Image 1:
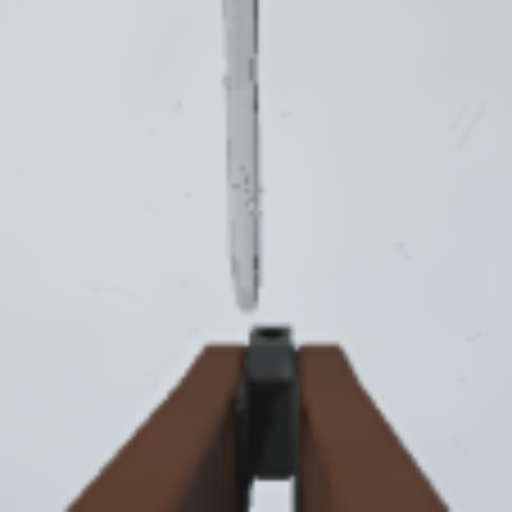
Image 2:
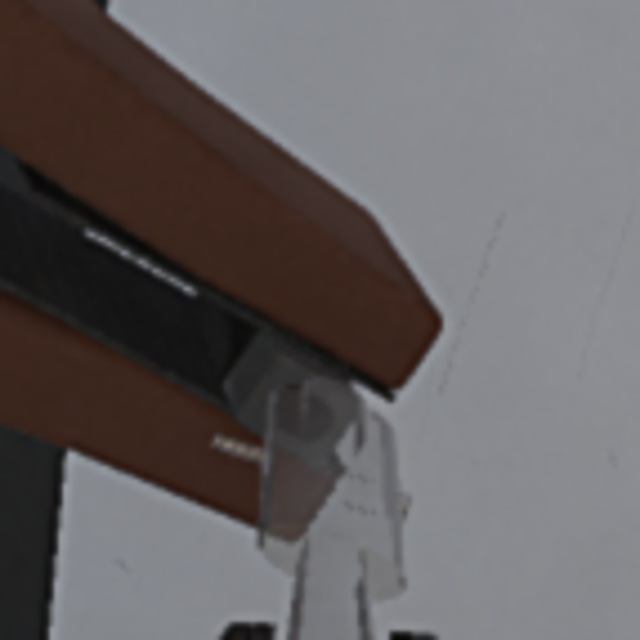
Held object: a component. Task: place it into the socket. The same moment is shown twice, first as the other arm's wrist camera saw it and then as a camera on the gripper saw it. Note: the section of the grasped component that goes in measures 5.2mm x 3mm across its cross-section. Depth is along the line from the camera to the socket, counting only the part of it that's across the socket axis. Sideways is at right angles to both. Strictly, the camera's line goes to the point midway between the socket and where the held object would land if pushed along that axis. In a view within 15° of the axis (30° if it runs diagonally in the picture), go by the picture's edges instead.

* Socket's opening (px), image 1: (271, 332)
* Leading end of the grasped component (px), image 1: (246, 304)
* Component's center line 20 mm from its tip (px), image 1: (243, 185)
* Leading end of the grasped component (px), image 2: (332, 397)
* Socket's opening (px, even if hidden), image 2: (301, 414)
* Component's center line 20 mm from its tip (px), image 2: (331, 485)
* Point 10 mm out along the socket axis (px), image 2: (328, 473)
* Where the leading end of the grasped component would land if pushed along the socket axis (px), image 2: (319, 370)
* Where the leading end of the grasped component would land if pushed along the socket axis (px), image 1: (246, 334)
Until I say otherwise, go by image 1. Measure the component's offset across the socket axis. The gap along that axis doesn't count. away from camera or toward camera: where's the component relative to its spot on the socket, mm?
toward camera, 0.7 mm
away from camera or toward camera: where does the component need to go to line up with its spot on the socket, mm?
away from camera, 0.7 mm
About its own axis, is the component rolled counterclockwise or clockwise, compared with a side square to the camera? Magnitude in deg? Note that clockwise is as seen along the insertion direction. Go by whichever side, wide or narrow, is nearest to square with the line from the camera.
Hard to tell from this view: somewhere between 10° clockwise and 52° counterclockwise. I'd look again from closer, or from another side.
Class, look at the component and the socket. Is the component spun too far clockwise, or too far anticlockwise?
anticlockwise
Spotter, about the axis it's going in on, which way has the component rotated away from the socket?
Counterclockwise
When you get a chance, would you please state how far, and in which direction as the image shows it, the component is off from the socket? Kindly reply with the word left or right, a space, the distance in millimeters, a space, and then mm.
left 3.9 mm
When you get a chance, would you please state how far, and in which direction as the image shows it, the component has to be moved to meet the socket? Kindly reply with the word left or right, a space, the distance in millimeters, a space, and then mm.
right 3.9 mm
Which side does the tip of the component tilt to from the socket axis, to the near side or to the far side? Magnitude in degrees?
16° to the far side
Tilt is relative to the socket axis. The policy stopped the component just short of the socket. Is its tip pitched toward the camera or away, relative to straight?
Its tip is pitched away from the camera.
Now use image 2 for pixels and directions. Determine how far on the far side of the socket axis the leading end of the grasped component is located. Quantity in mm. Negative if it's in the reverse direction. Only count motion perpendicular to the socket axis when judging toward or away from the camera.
-2.7
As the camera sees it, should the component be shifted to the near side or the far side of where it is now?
the far side
